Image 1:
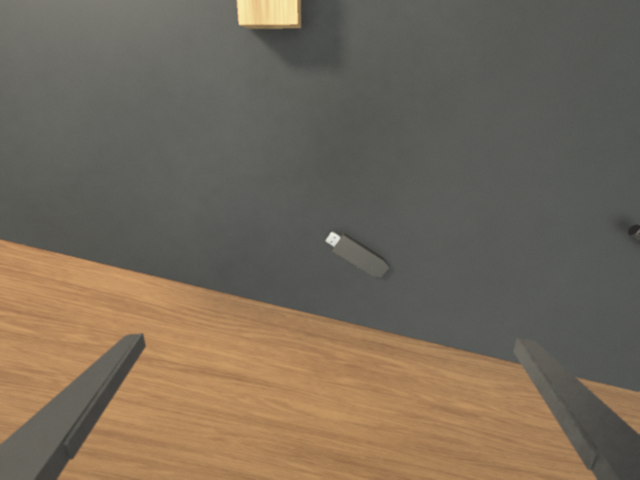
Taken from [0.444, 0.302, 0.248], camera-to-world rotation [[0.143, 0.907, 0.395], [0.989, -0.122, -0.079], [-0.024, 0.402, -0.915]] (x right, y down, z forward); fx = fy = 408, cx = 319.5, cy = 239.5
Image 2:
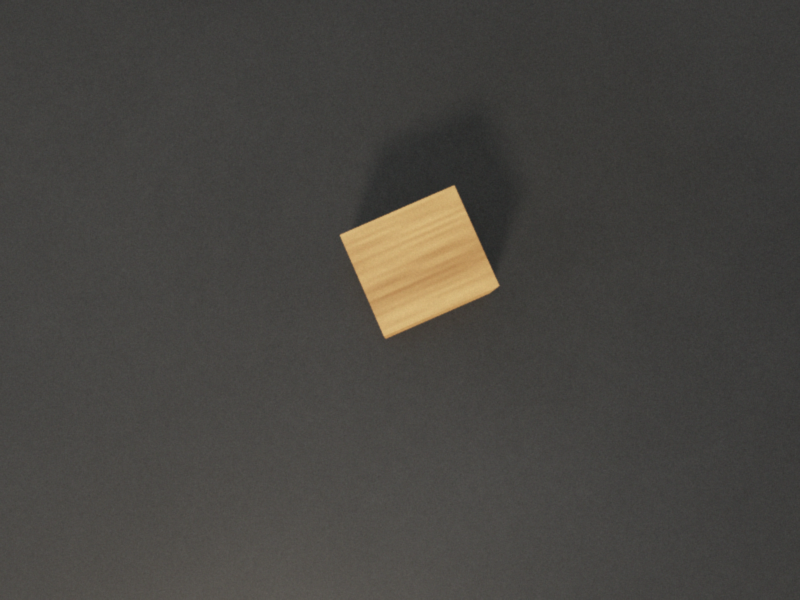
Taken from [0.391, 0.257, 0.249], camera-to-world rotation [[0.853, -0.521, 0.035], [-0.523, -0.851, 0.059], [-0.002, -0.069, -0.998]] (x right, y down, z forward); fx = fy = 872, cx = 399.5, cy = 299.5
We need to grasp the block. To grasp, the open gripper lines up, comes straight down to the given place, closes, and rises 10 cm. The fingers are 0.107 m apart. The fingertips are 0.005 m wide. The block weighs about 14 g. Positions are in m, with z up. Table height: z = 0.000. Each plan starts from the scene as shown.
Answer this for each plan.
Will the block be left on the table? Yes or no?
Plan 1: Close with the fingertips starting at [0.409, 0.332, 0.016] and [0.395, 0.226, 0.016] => No
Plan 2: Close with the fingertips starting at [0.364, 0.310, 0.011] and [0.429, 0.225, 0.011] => Yes
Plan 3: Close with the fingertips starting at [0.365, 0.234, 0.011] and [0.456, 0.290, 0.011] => Yes
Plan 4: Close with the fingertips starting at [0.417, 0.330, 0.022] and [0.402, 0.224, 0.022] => No
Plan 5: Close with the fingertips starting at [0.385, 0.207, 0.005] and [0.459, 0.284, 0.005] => Yes
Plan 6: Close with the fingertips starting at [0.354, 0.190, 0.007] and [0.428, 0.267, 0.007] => Yes
